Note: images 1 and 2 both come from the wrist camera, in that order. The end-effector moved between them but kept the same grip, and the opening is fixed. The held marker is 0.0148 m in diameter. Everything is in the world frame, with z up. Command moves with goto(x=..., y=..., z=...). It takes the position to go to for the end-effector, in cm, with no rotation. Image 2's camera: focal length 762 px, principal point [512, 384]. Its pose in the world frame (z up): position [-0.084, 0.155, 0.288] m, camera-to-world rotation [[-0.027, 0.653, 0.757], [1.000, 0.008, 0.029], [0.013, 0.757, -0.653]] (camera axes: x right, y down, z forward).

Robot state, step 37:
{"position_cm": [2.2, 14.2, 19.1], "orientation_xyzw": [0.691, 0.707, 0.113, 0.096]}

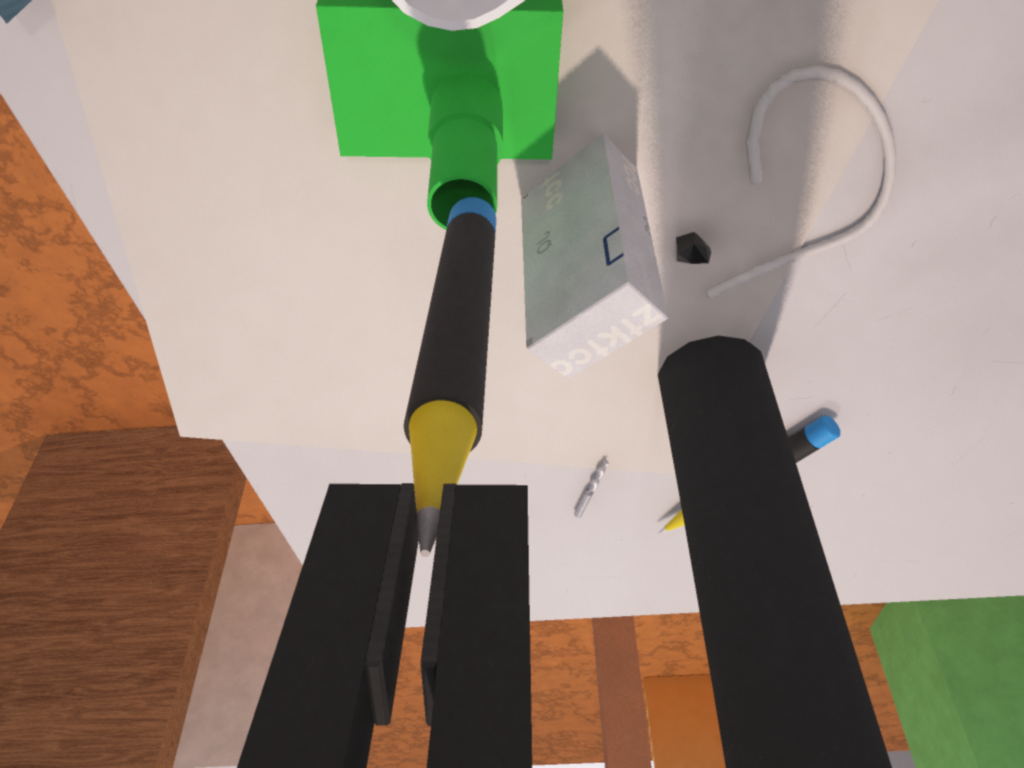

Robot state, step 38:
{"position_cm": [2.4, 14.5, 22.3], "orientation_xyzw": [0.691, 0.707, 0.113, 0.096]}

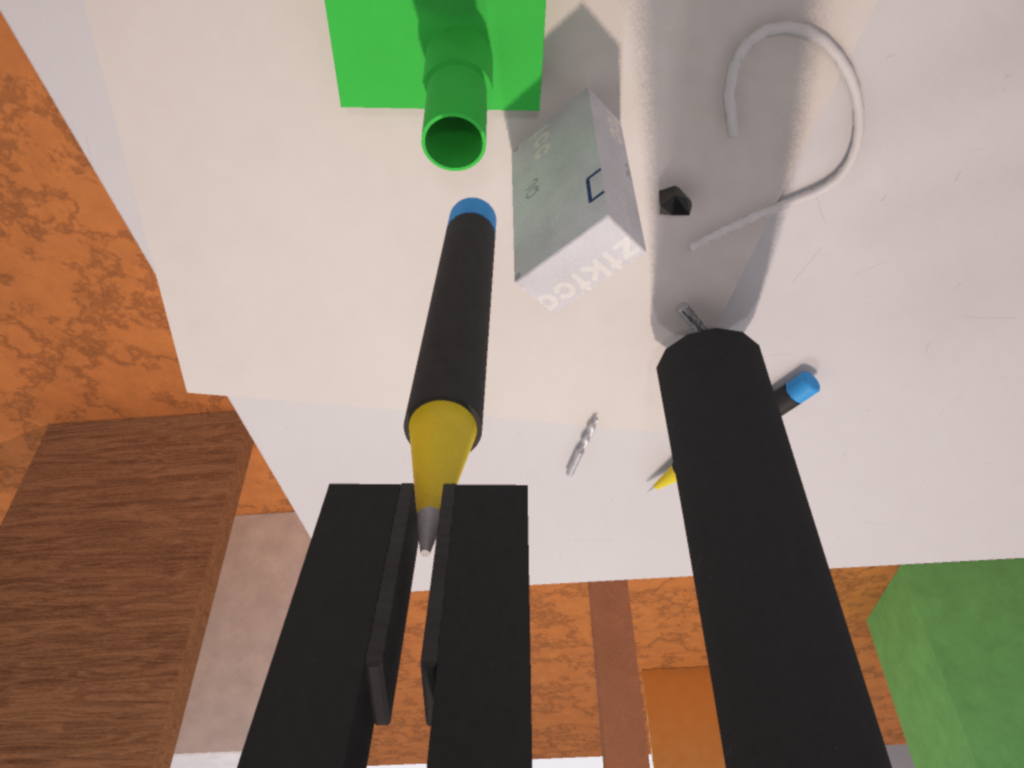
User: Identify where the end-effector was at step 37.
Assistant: [2.2, 14.2, 19.1]

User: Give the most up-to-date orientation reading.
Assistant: [0.691, 0.707, 0.113, 0.096]

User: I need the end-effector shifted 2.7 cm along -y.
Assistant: goto(x=2.4, y=11.8, z=22.3)
